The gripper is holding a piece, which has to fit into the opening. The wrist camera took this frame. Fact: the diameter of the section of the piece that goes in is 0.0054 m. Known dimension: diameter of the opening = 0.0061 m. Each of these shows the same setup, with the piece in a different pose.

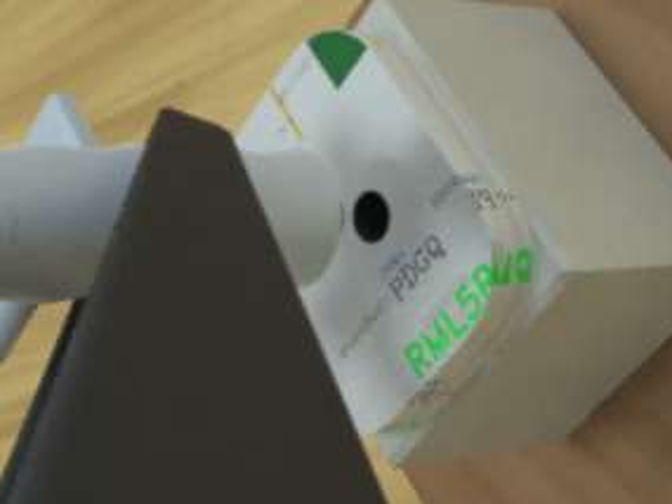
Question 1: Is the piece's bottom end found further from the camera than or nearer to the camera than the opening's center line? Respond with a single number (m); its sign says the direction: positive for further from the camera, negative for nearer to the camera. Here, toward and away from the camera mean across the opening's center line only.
-0.0003
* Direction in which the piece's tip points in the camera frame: [0.78, -0.02, 0.62]
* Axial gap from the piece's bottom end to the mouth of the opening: 0.0067 m

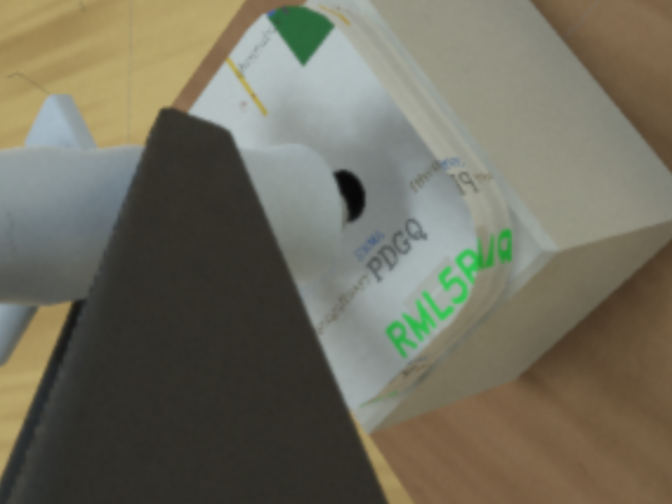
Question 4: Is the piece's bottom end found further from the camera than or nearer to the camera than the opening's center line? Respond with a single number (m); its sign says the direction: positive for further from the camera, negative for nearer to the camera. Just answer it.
-0.0016
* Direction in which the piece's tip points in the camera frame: [0.80, -0.03, 0.60]
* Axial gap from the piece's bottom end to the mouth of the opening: 0.0045 m

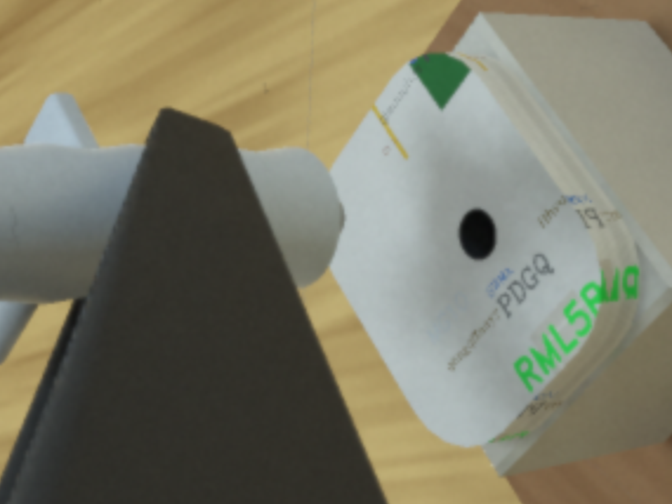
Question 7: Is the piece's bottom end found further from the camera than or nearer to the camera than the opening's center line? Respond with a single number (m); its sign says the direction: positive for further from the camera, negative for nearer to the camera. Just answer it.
0.0030
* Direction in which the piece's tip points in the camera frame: [0.78, -0.02, 0.62]
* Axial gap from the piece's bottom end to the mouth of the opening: 0.0199 m
